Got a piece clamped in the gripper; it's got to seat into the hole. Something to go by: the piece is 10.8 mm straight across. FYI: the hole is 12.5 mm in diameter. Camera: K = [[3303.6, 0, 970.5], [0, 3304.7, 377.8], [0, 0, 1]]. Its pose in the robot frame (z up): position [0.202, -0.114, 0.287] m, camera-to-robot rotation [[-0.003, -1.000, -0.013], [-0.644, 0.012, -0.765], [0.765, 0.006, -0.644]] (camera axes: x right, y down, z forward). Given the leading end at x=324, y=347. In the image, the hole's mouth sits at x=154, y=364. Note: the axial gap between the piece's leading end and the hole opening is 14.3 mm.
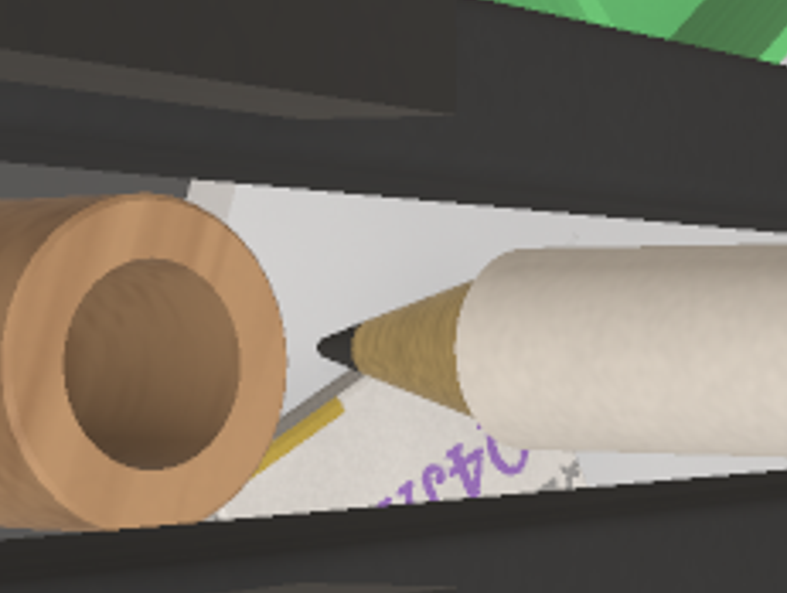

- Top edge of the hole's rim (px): x=154, y=258
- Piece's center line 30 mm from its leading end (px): x=736, y=350
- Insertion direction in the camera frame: [-0.76, -0.01, 0.64]
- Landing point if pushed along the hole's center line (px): x=169, y=347
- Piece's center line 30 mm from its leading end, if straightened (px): x=704, y=347
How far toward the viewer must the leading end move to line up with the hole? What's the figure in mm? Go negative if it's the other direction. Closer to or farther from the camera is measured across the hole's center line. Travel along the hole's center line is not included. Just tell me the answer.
1
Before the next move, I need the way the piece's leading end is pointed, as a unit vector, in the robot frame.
[0.01, 0.08, -1.00]
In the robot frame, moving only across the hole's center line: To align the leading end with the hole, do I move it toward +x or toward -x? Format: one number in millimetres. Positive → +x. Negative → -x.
-1
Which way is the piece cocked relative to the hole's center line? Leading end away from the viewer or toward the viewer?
Toward
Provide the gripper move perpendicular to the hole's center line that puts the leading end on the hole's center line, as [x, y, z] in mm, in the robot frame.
[-1.0, 1.1, 0.0]
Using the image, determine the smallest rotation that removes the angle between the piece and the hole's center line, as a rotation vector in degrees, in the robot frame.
[-5, 0, 0]
